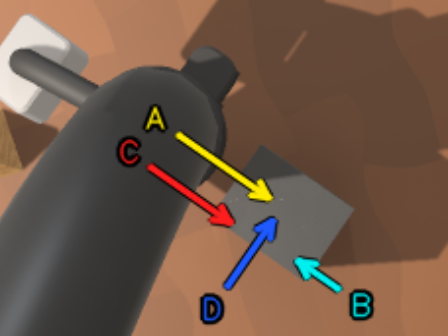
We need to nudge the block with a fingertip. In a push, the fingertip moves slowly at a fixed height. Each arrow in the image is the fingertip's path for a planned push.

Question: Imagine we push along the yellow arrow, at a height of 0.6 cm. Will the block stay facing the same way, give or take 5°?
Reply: Yes.
